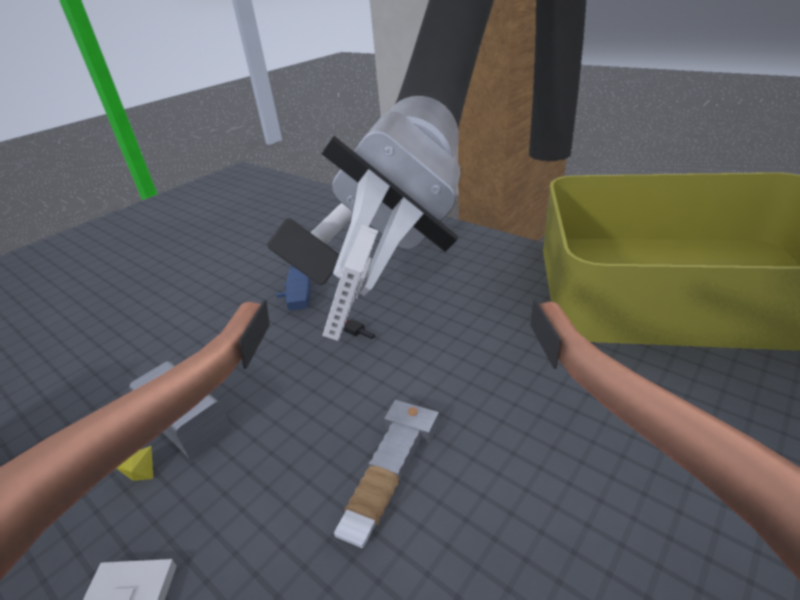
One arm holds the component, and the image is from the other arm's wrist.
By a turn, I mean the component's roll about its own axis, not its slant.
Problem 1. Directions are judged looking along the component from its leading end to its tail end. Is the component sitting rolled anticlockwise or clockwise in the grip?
anticlockwise
